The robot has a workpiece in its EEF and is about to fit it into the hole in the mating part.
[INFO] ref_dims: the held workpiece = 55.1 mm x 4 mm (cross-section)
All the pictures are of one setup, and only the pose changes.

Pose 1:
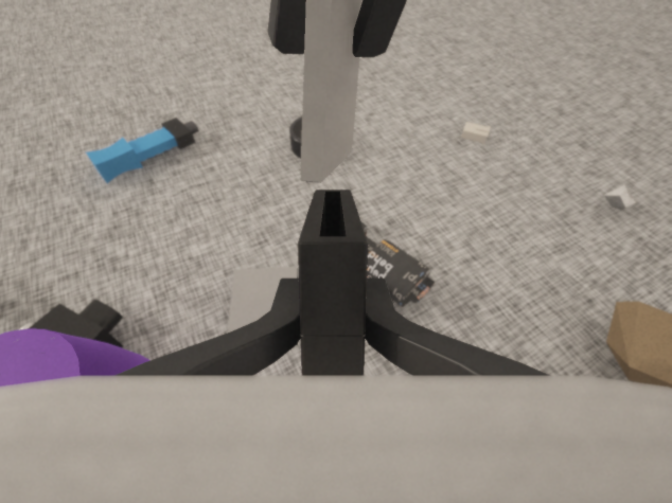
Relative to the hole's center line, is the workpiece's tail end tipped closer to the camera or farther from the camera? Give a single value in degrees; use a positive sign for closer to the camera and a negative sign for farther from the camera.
4
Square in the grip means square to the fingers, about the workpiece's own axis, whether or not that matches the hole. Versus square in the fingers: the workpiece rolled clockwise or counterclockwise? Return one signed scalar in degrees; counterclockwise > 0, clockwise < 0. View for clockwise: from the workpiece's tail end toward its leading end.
-32

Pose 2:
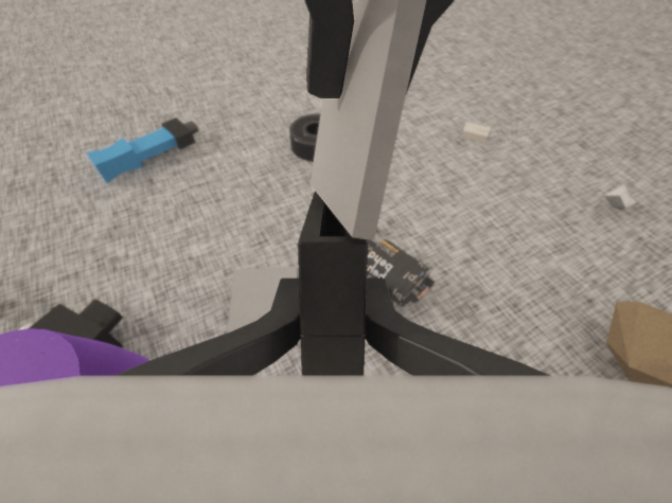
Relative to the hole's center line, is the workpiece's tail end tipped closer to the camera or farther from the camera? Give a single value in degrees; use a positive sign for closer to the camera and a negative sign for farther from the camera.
0
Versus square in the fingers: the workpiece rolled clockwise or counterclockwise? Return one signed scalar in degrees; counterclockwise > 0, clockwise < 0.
2

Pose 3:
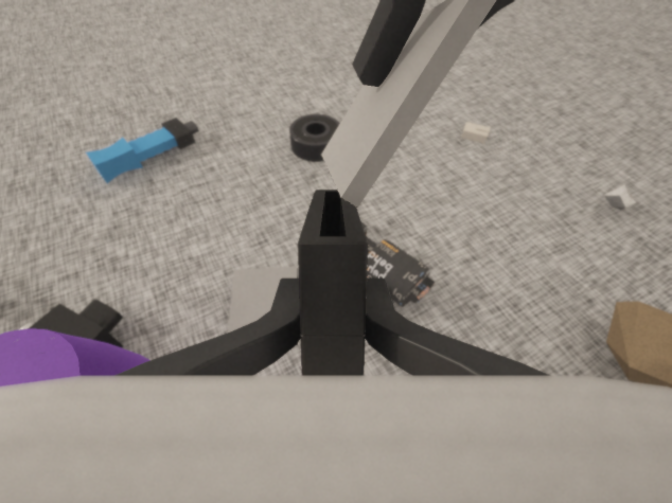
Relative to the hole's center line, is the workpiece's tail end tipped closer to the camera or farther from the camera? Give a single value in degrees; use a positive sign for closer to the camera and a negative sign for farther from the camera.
2
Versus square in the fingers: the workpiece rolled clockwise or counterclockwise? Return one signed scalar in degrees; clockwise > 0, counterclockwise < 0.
24

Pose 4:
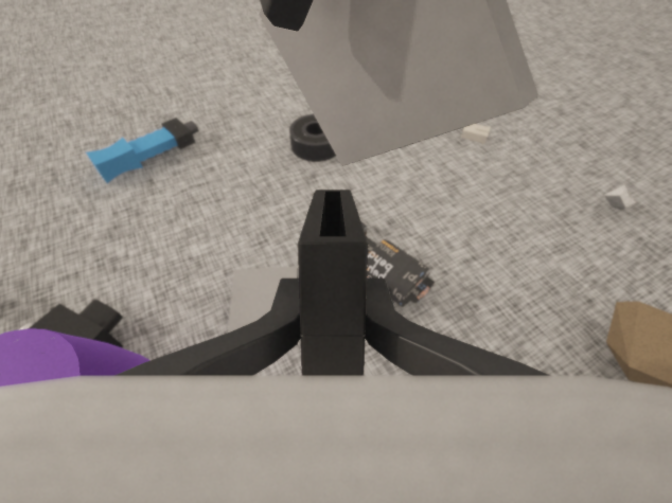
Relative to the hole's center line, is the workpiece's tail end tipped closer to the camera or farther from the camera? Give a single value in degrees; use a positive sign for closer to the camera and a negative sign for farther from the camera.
6

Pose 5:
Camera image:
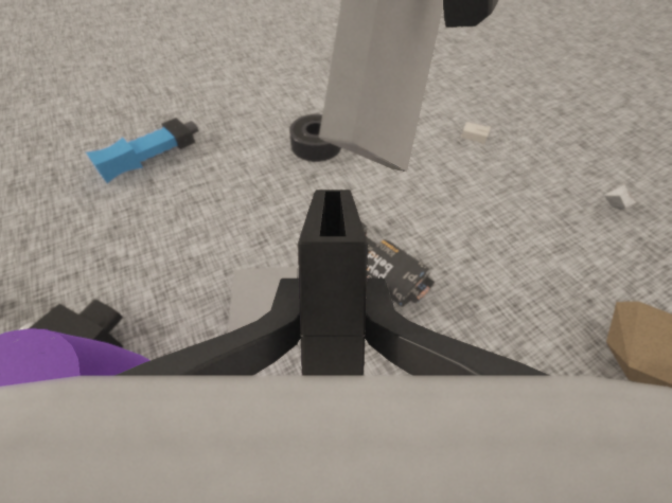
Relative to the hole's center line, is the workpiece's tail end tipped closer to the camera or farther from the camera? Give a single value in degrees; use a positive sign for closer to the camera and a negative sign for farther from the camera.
-6

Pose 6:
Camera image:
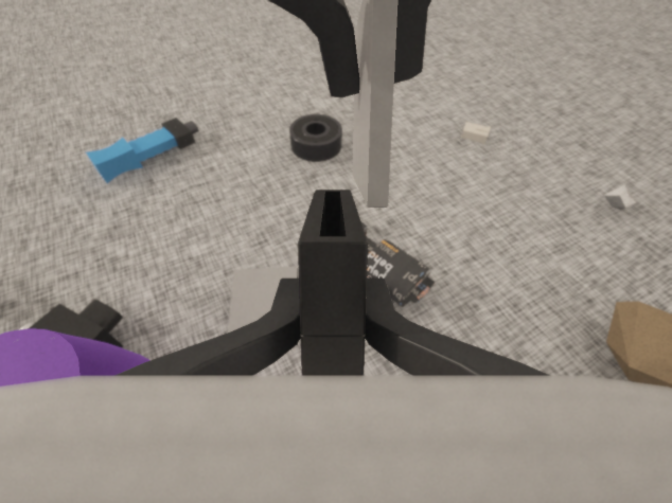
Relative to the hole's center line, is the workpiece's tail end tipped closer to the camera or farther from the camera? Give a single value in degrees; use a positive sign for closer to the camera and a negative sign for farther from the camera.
0
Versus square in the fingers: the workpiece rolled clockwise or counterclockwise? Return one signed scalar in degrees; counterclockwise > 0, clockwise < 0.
0

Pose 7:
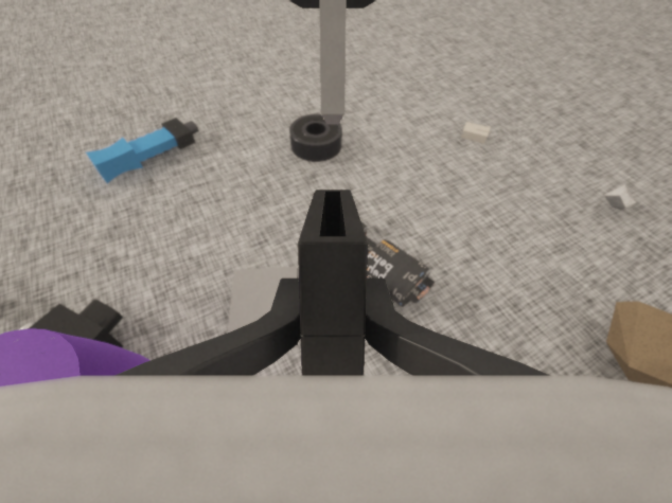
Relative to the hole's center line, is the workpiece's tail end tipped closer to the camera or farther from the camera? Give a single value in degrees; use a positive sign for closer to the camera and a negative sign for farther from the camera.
0

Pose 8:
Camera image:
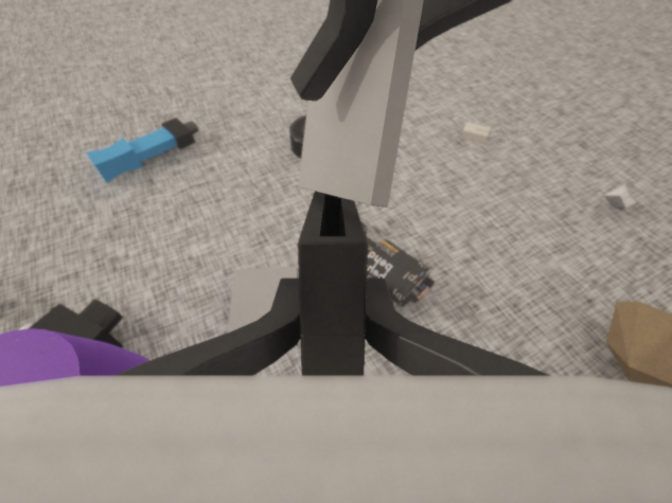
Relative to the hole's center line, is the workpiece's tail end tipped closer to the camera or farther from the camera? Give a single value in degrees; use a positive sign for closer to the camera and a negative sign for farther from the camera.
-7
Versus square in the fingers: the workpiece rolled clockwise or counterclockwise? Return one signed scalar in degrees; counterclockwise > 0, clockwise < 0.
-26
